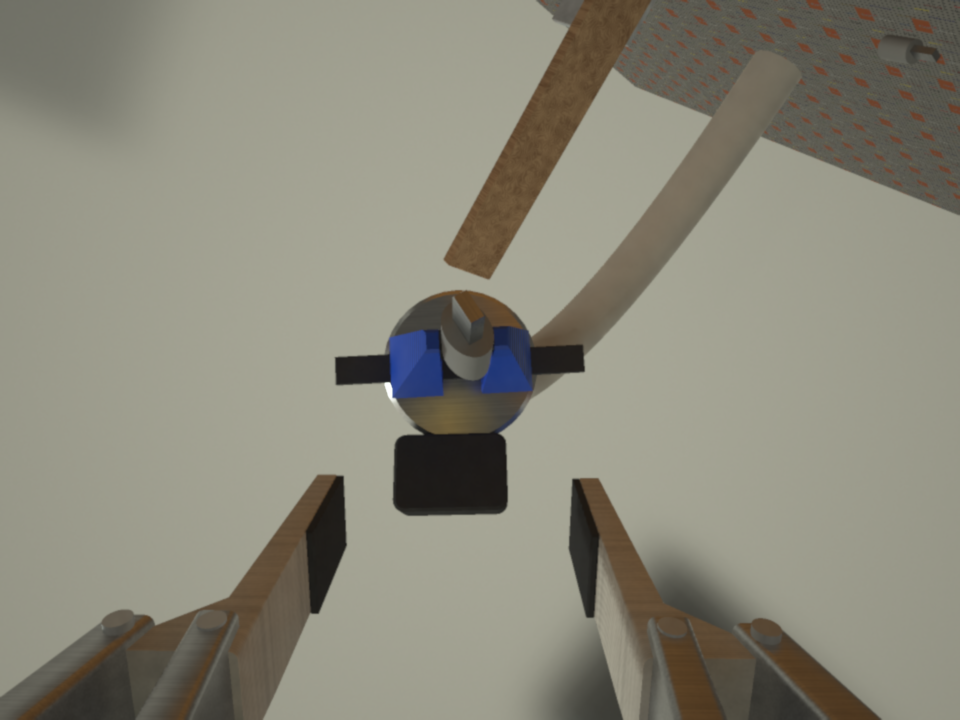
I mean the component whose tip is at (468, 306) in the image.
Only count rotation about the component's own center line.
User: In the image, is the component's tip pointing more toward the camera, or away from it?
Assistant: Toward
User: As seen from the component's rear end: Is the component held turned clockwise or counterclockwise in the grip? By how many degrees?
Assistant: Clockwise, 28 degrees
